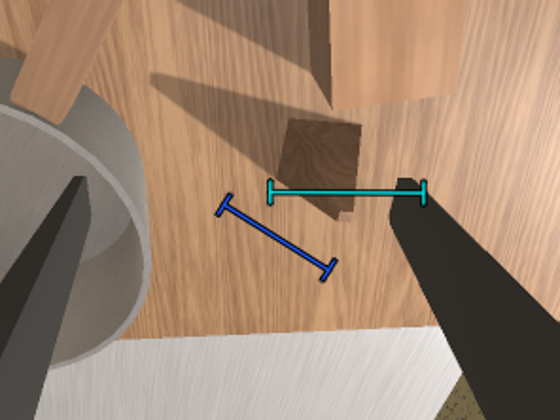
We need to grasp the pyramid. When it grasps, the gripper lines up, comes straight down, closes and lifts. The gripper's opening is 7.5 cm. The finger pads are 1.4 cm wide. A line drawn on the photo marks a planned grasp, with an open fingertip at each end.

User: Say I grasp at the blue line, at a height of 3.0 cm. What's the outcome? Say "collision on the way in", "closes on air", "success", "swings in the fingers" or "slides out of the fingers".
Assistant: closes on air
